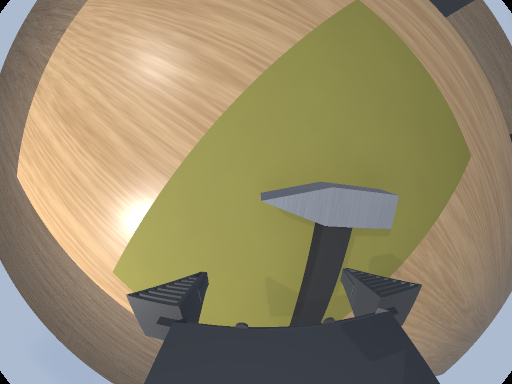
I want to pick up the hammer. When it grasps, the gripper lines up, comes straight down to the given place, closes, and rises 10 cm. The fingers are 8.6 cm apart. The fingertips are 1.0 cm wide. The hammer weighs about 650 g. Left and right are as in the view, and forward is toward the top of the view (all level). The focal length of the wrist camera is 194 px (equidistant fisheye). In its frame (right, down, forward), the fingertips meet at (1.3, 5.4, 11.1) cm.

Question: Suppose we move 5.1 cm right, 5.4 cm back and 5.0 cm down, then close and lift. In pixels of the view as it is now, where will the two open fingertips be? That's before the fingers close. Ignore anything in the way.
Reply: (278, 293) and (358, 284)

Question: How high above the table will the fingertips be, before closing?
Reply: 0.9 cm

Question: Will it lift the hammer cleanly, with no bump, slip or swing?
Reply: No.
